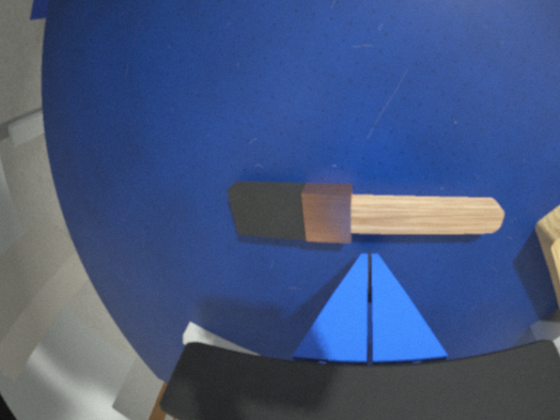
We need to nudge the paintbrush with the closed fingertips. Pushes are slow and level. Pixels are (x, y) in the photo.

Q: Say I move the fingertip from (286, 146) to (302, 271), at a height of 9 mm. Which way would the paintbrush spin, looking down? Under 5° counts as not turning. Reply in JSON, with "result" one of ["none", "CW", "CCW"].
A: {"result": "CCW"}
